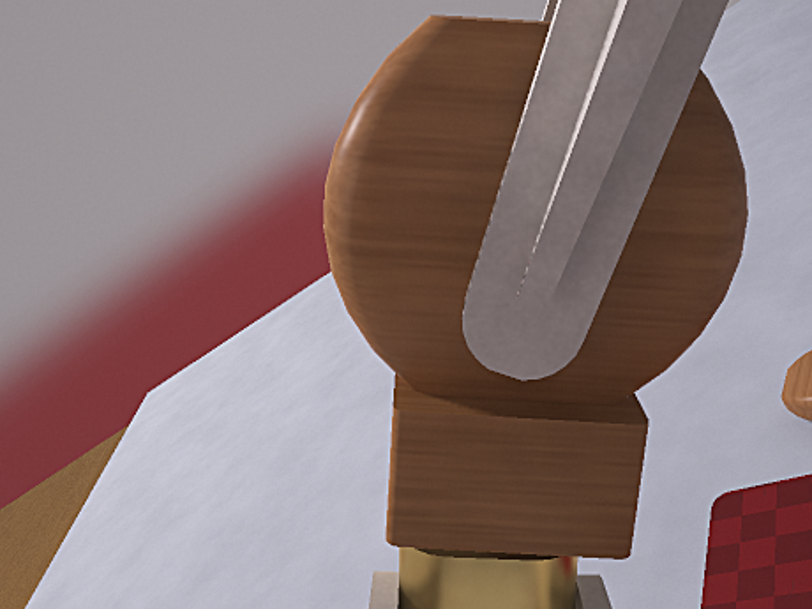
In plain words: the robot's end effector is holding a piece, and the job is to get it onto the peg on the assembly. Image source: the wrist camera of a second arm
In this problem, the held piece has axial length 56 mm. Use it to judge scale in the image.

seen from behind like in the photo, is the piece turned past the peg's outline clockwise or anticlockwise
anticlockwise

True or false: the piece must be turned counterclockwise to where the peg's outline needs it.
False

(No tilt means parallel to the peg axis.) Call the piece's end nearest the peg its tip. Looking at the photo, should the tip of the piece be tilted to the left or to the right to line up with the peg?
To the right.

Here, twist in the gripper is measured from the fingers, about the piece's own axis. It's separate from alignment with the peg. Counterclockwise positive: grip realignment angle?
-5.5°

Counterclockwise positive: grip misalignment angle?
+5.5°

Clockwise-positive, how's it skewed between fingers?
-5.5°

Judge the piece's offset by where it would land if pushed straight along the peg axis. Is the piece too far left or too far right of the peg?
right

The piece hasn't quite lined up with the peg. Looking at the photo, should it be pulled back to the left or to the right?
It should be pulled back to the left.

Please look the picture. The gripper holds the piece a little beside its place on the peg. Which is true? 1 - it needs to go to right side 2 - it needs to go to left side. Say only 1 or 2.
2

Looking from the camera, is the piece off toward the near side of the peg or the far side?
Near side
